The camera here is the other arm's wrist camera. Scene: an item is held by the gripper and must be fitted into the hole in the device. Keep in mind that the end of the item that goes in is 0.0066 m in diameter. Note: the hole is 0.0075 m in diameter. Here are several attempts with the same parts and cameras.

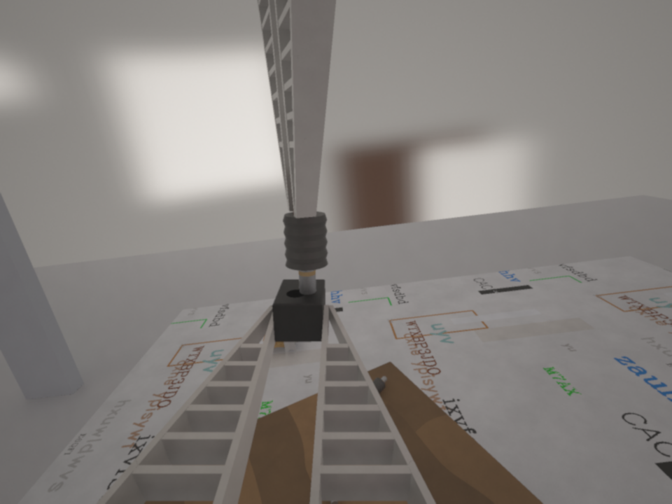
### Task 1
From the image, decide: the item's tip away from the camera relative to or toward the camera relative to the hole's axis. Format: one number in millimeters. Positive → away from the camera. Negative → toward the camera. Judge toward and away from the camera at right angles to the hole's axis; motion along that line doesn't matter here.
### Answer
1
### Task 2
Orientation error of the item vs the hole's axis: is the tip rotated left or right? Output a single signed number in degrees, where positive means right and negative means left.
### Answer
0
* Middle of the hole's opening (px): [295, 293]
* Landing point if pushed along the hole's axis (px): [307, 292]

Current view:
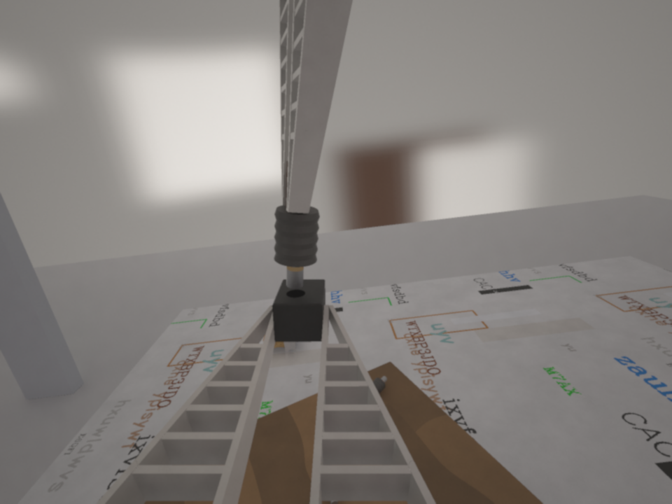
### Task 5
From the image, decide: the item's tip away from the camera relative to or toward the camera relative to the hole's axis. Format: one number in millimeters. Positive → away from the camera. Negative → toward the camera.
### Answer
2
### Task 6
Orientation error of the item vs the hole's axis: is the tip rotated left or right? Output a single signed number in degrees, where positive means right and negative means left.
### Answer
-4
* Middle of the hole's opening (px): [295, 293]
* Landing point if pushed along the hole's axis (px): [294, 291]

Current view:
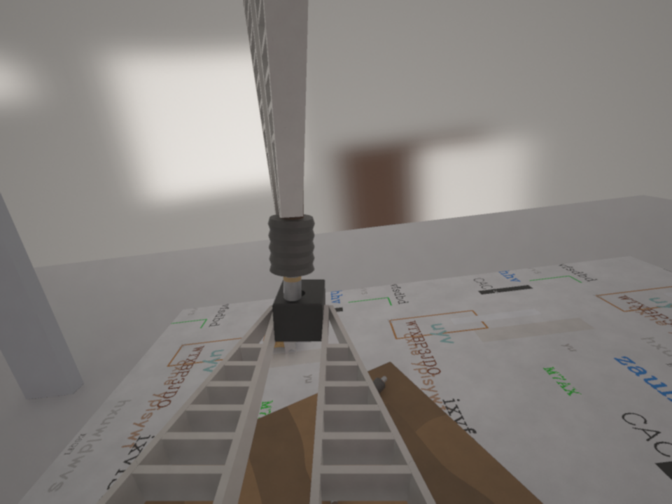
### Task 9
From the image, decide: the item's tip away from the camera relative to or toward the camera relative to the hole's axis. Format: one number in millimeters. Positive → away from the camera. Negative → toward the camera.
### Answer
-5
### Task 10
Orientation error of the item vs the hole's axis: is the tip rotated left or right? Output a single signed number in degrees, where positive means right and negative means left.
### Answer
-2
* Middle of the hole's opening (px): [295, 293]
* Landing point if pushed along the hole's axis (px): [292, 298]

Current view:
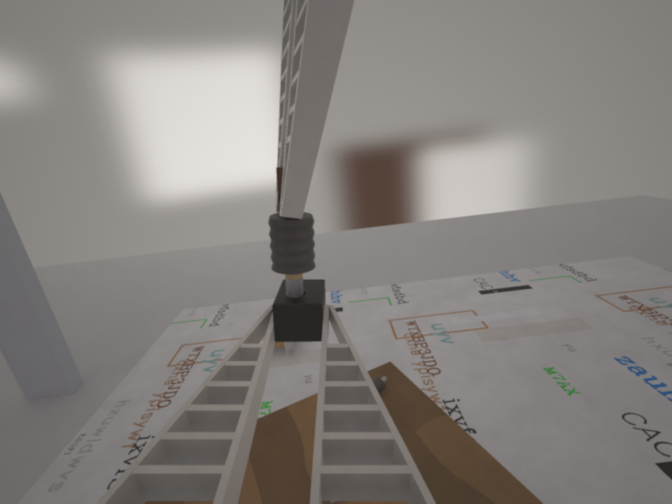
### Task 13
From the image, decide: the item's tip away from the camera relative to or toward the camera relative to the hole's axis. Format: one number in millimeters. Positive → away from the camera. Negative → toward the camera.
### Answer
-2
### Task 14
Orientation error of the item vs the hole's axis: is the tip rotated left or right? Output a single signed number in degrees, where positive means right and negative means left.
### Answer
0
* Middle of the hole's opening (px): [295, 293]
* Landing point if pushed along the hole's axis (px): [295, 296]

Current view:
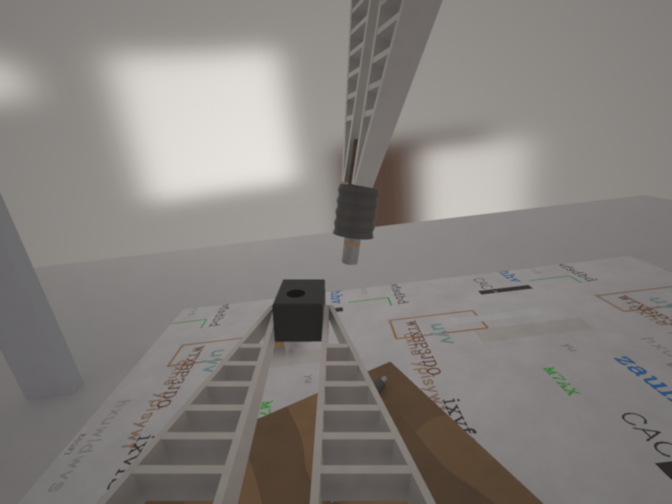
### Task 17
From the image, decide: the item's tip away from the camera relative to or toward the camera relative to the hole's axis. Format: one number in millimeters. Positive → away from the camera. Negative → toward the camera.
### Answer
7
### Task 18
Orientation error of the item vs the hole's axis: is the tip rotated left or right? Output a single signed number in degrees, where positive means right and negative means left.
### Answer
-7
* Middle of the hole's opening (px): [295, 293]
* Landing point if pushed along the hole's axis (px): [349, 285]

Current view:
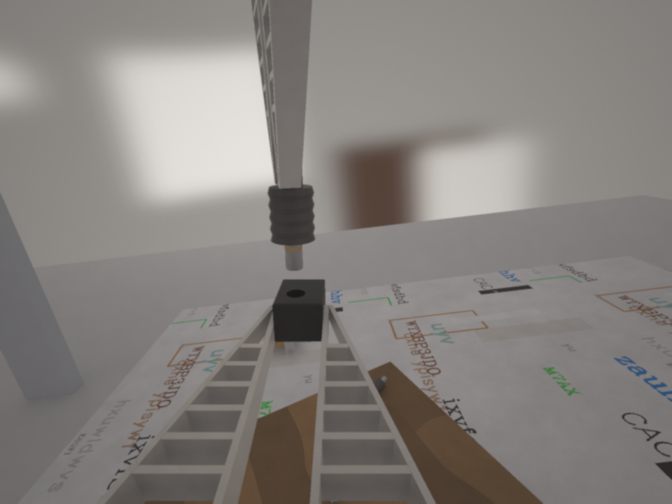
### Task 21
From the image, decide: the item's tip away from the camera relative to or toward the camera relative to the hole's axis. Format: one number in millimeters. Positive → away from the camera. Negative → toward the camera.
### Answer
0
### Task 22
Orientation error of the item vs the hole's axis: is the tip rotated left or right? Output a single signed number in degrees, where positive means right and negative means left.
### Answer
0
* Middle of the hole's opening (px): [295, 293]
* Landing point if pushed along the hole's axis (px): [295, 293]

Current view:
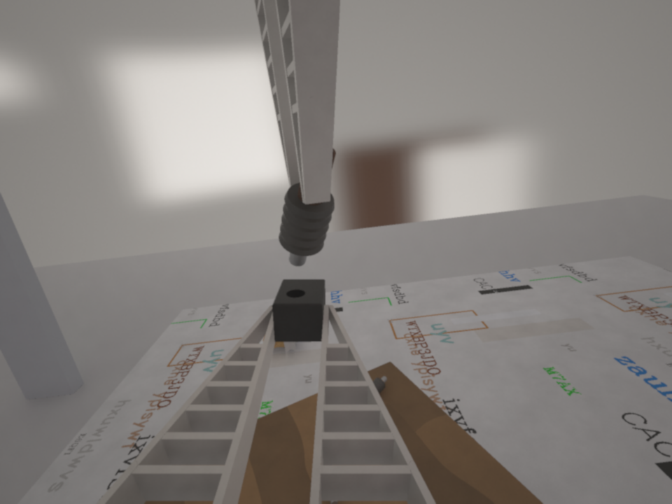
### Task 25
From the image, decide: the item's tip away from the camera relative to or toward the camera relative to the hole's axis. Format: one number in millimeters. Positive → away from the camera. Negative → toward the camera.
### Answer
1
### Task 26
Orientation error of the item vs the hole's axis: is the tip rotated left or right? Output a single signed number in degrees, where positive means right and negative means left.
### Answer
-10
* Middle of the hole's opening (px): [295, 293]
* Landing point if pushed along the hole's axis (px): [298, 291]

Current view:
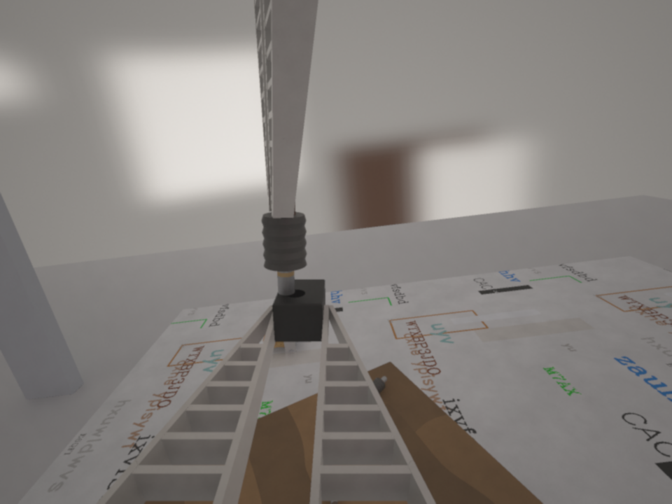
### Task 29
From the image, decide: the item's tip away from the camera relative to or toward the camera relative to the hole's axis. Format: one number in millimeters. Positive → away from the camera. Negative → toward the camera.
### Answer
1
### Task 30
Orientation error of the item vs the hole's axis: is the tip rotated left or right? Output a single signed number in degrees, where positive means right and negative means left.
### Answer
-1
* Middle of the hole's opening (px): [295, 293]
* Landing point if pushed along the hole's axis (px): [286, 292]
